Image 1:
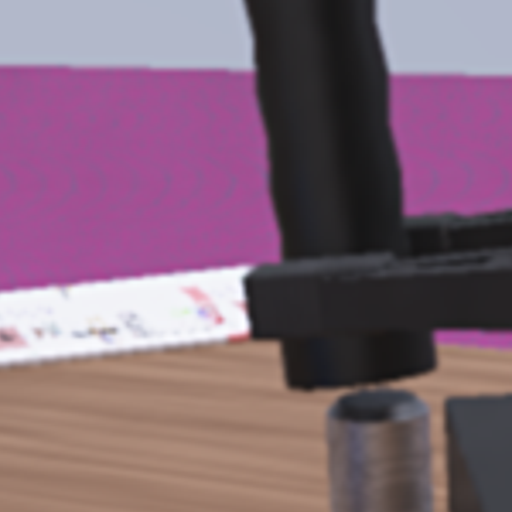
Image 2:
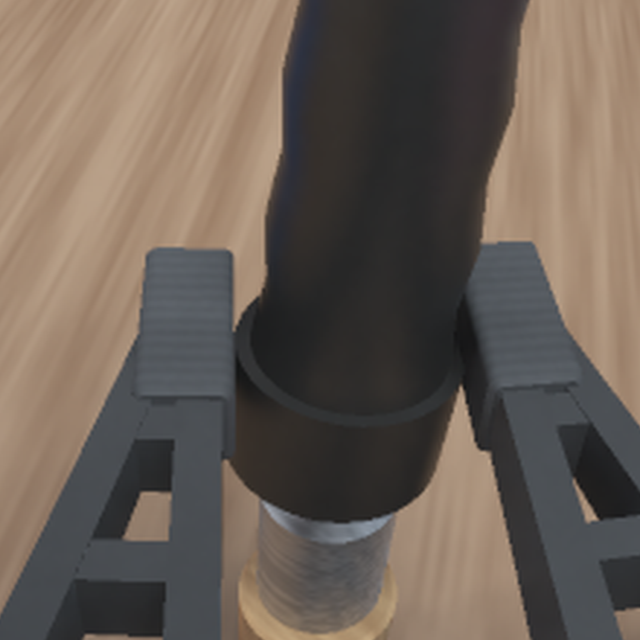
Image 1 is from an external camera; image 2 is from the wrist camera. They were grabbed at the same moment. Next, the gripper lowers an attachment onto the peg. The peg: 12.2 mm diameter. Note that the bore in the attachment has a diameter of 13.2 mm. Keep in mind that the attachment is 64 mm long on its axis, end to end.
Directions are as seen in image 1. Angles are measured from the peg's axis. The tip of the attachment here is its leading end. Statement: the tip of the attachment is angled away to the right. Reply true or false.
true
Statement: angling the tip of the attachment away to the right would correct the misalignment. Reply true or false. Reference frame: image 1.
false
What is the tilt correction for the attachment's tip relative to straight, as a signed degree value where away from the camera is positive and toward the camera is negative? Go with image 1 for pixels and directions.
+7°
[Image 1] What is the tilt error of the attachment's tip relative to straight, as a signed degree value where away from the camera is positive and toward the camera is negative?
-7°
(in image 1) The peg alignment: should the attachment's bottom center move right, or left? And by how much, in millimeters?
2 mm right
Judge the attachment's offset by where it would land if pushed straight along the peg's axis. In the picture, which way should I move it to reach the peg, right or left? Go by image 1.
right
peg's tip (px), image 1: (376, 397)
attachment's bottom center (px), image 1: (361, 378)
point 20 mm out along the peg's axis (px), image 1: (368, 230)
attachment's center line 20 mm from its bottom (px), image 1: (339, 210)
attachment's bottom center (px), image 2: (331, 444)
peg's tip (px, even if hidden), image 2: (332, 474)
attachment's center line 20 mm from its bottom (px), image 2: (367, 260)
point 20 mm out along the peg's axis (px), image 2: (349, 319)
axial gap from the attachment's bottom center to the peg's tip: 2 mm
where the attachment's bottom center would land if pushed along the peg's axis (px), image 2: (329, 459)
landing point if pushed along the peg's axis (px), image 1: (362, 397)
